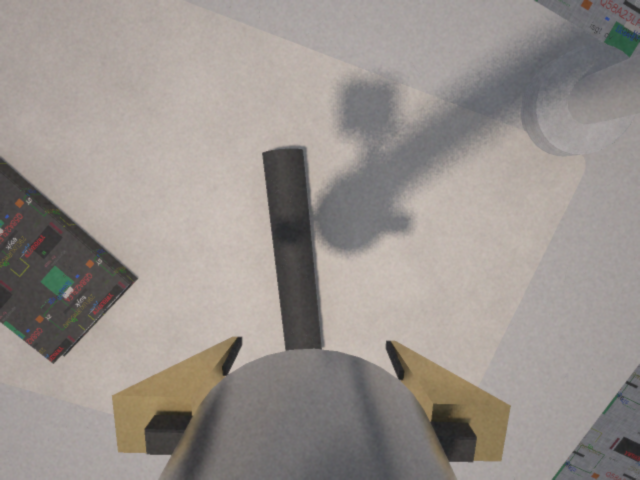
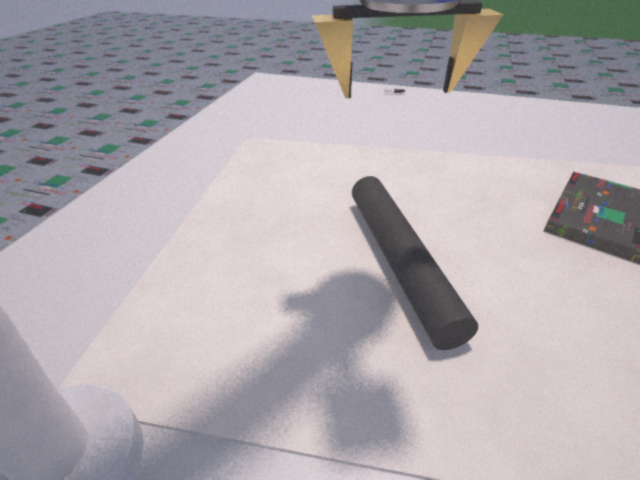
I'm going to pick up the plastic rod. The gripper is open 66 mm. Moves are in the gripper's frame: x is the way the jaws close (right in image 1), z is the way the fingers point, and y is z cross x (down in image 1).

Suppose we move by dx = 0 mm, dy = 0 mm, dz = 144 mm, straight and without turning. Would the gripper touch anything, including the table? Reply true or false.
true

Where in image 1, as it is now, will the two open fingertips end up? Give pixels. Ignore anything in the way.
[282, 261] and [351, 263]
